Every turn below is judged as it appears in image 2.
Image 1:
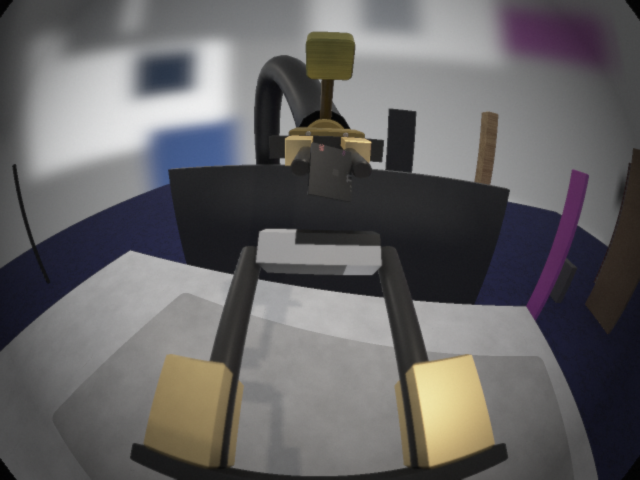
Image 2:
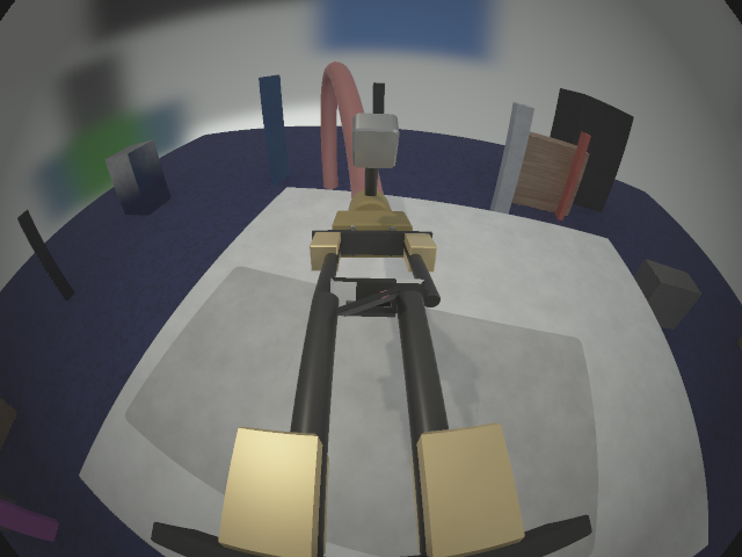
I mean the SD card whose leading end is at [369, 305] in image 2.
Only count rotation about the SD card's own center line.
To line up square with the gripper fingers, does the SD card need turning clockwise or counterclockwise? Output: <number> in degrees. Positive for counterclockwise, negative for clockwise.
-19
